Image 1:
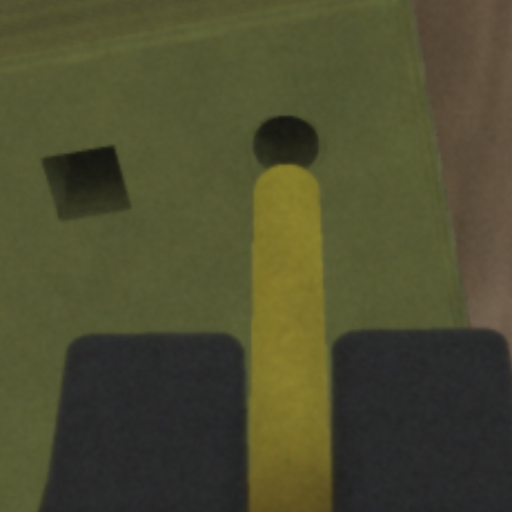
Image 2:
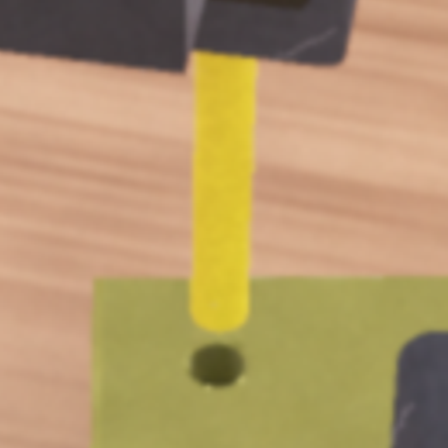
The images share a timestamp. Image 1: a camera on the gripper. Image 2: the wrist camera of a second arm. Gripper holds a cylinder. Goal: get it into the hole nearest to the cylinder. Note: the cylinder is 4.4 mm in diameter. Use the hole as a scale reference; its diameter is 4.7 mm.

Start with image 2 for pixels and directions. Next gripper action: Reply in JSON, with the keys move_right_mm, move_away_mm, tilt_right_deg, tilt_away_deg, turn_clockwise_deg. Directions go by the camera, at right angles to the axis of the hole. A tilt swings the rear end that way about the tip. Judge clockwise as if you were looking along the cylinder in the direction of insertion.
{"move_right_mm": -0.1, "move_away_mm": 0.0, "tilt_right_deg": 0, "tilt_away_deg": 0, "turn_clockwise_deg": 0}

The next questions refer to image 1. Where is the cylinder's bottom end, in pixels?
(286, 190)

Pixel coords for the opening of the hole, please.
(286, 148)

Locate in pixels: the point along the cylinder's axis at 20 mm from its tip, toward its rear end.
(288, 357)

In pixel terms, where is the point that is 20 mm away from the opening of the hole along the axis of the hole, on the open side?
(288, 302)

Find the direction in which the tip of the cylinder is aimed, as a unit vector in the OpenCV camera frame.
[-0.03, -0.54, 0.84]

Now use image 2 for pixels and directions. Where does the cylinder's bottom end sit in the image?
(219, 313)

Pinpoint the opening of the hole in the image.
(217, 361)

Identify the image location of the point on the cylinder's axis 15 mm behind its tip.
(222, 181)

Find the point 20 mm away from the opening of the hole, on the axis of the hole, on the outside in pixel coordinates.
(221, 189)

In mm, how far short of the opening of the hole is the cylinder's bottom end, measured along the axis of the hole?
5.9 mm

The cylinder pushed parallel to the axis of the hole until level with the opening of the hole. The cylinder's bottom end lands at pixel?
(218, 361)

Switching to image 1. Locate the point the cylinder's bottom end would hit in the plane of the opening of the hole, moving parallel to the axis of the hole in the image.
(286, 149)

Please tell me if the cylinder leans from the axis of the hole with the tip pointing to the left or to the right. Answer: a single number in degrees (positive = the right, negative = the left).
0.1
